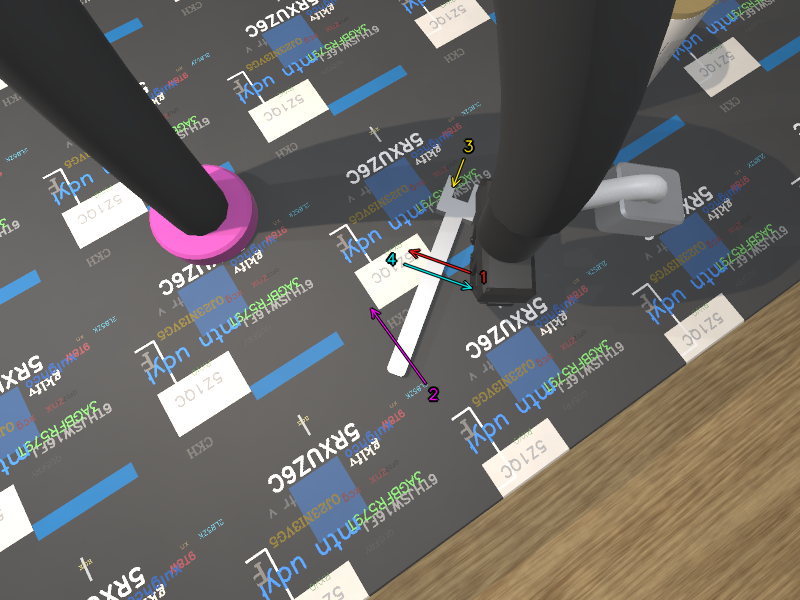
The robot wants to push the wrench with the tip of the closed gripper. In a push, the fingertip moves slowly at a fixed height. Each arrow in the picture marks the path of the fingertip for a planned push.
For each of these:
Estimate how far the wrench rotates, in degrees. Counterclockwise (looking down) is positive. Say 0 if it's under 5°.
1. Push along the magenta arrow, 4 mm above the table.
-31
